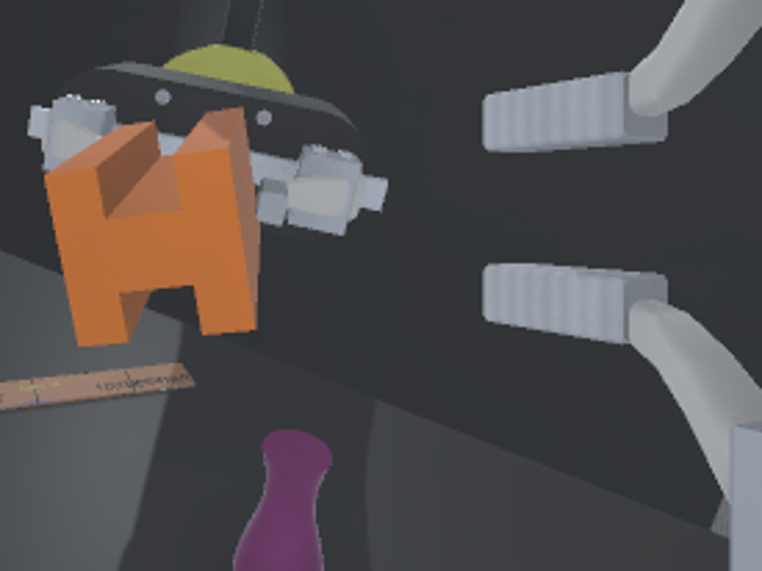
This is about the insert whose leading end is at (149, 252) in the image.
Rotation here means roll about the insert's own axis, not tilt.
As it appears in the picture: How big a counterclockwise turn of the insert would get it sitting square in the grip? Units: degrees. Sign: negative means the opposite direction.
-20.5
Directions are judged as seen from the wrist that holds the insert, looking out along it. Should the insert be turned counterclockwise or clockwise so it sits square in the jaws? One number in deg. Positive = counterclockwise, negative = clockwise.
+20.5
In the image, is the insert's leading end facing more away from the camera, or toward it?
Toward
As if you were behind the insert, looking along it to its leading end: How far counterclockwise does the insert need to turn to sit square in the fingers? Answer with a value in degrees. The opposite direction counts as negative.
+20.5
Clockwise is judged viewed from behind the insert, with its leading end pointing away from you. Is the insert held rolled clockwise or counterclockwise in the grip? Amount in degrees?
20.5° clockwise
